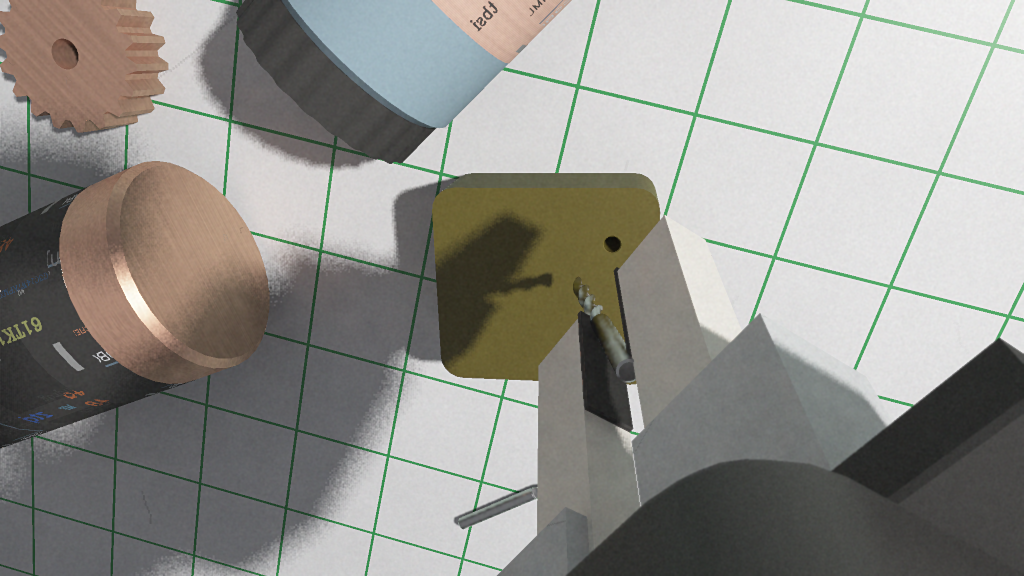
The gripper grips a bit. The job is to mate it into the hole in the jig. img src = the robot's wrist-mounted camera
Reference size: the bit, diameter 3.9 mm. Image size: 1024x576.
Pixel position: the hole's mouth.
[612, 244]

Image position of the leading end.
[578, 284]

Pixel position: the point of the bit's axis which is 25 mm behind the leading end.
[593, 310]

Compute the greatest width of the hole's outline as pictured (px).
17

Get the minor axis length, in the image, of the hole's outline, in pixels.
16

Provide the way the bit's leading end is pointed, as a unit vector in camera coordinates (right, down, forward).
[-0.03, -0.22, 0.98]

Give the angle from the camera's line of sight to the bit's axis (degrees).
14

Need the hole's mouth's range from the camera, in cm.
18.1 cm

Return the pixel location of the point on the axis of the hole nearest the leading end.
[611, 256]

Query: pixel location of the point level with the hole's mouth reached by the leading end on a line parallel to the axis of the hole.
[581, 271]

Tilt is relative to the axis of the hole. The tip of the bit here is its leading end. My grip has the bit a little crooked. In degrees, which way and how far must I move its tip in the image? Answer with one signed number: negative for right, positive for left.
-10°

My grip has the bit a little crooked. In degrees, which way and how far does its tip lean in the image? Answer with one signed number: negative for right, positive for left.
10°

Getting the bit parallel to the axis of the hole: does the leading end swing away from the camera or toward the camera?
toward

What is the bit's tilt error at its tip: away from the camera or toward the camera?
The tip is off by 7° away from the camera.

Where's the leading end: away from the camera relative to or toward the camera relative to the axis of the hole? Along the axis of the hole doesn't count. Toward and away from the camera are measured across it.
away

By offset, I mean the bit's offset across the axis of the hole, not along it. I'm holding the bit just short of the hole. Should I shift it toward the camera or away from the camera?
I should shift it toward the camera.
